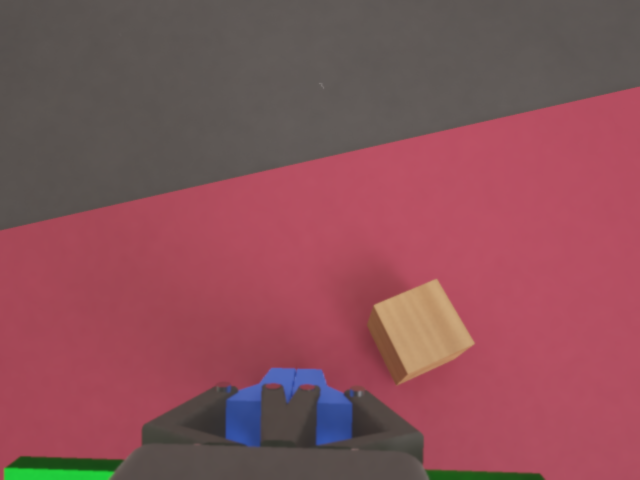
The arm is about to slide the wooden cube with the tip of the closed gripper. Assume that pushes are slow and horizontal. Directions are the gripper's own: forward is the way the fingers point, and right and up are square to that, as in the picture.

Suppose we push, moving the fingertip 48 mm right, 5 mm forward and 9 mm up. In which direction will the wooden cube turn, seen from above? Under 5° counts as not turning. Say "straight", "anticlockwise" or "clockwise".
anticlockwise
